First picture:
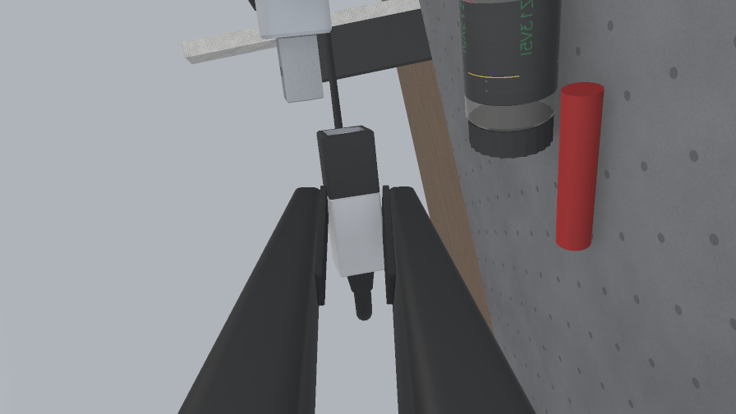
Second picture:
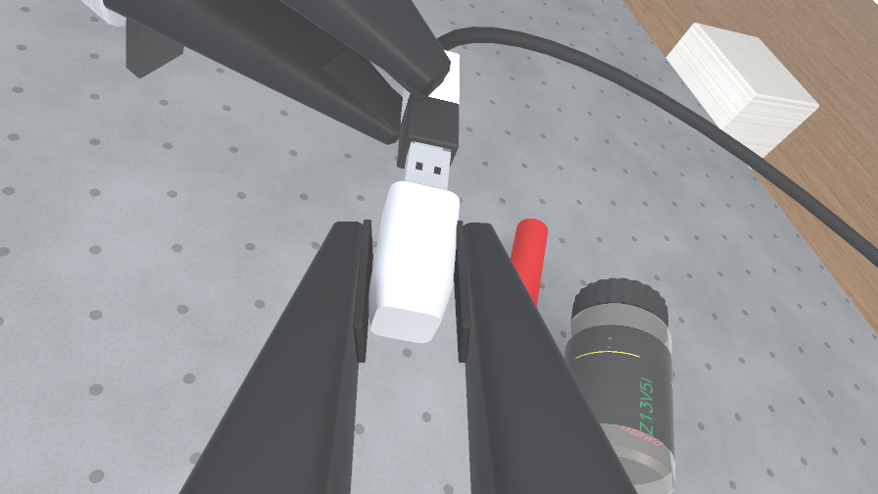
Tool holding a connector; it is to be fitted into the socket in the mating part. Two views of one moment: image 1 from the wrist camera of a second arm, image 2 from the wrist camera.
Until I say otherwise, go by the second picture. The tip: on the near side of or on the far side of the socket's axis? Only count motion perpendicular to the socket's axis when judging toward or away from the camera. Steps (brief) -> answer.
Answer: The second picture: tip at (426, 159), socket at (426, 157)
The first picture: tip at (304, 98), socket at (343, 130)
Let g be the gap along the axis, d the offset away from the second picture's camera, and s the offset to the right in the second picture
s ≈ 0.0 mm
In the second picture it looks 0.3 mm out along the axis: 0.73 g + 0.68 d = 0.3
In the first picture it looks -7.2 mm across the axis (right is positive): 0.93 d - 0.36 s = -7.2
Solving: g = 7.6 mm, d = -7.7 mm
Final answer: near side
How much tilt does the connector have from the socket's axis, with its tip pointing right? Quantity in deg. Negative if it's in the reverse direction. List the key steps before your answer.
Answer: Tip at (426, 159)
30 mm back along its center line: (409, 288)
If it were straight, that would be at (419, 290)
The difference has a component of 10.2 px left
At about 5.92 px/mm, that's 10.2 / 5.92 = 1.7 mm
Its tail end leans asin(1.7 / 30) = 3° that way, so its tip points right
Final answer: 3
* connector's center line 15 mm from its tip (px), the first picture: (293, 19)
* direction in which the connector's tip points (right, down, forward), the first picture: [0.09, 0.94, 0.33]
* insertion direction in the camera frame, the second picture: [0.03, -0.83, 0.56]
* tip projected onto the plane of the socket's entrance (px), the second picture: (428, 131)
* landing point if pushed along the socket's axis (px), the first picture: (309, 136)
